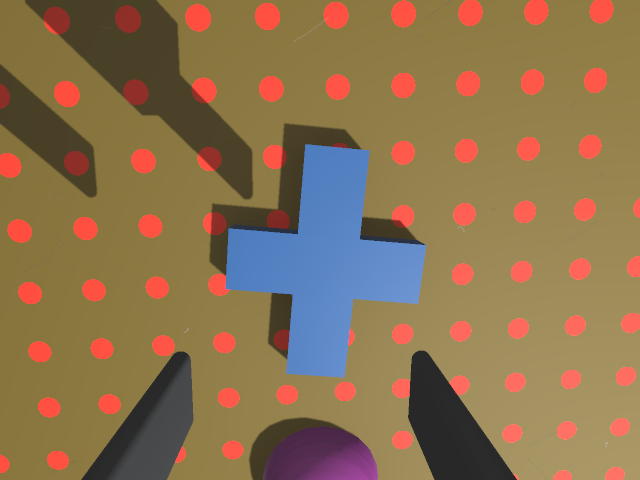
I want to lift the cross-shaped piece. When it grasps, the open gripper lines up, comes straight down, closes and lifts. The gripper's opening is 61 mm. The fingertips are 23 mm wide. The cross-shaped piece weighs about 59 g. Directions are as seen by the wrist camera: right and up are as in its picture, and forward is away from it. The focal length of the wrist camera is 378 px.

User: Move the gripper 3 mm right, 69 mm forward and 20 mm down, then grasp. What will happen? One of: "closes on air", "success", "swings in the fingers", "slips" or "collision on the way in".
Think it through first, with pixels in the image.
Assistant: Open fingertips: (249, 372) and (379, 372)
Their height above the table: 17 mm
Way in: clear.
Between the pads: nothing. They close 3 mm short of it.
Answer: closes on air

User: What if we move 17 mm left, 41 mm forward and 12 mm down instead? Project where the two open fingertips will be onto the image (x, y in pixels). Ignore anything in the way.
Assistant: (184, 377) and (340, 376)

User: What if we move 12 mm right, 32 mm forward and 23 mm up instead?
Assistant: (255, 291) and (420, 291)

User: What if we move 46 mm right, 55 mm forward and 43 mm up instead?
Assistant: (343, 235) and (484, 237)

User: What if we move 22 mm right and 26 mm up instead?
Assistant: (273, 294) and (486, 294)

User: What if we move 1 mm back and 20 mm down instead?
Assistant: (192, 458) and (408, 454)

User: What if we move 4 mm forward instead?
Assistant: (198, 381) and (405, 380)
